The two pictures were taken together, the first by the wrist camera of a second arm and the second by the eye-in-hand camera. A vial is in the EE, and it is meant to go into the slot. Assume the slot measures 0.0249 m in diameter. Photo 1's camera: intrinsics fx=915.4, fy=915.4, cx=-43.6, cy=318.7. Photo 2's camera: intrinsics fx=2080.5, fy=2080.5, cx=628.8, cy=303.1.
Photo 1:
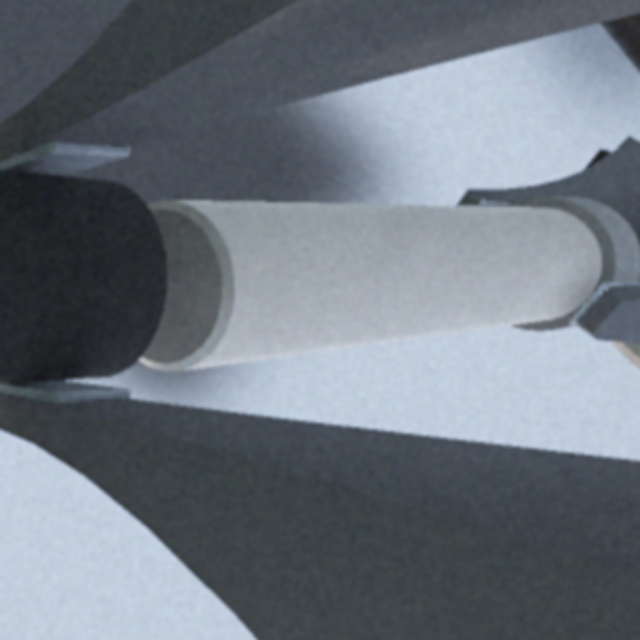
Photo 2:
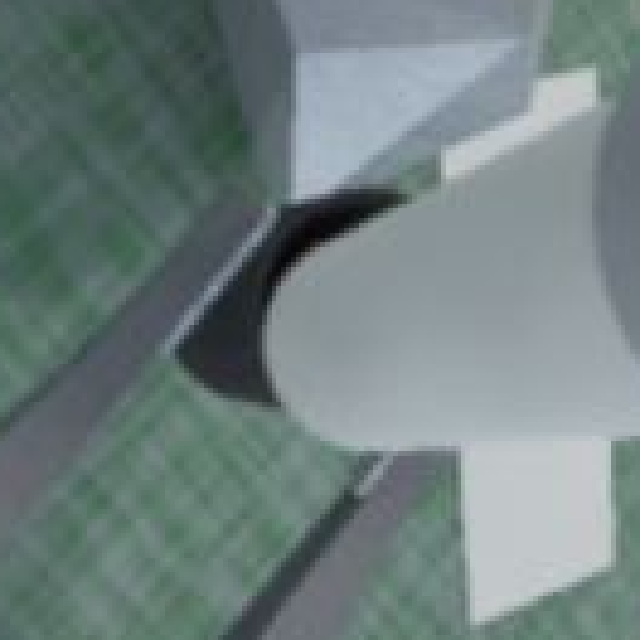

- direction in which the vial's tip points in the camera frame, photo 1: [-0.82, 0.06, -0.58]
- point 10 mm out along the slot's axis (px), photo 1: (148, 280)
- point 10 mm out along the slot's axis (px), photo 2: (389, 306)
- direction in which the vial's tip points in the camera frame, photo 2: [-0.34, 0.08, 0.94]
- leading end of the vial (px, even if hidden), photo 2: (370, 343)
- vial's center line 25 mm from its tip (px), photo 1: (269, 280)
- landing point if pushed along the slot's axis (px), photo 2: (354, 342)
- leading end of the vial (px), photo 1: (159, 286)
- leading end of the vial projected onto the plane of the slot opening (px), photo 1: (116, 286)
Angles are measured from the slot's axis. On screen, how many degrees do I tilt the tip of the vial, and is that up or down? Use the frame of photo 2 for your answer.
4°, up
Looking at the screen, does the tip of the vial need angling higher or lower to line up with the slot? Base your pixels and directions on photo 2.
Higher
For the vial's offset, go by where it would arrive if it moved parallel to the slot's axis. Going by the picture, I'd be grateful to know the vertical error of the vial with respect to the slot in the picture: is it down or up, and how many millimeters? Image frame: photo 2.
Down, 4.1 mm
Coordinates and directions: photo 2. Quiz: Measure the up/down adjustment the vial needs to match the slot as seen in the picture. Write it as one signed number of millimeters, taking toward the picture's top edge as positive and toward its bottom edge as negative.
+4.1 mm
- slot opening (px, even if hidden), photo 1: (95, 279)
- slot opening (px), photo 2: (369, 307)
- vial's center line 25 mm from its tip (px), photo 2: (426, 328)
